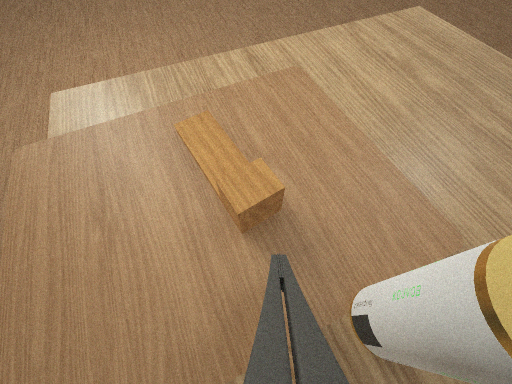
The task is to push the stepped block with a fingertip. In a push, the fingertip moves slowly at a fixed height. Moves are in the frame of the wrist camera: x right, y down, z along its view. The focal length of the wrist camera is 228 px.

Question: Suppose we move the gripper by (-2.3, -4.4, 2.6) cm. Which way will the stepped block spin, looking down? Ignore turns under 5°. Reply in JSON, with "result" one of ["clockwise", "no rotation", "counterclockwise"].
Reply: {"result": "no rotation"}

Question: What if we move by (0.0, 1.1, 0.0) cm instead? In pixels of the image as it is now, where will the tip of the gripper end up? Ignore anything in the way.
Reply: (278, 274)

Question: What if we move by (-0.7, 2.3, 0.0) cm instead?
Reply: (269, 288)

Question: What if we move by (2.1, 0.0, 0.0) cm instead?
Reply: (304, 260)
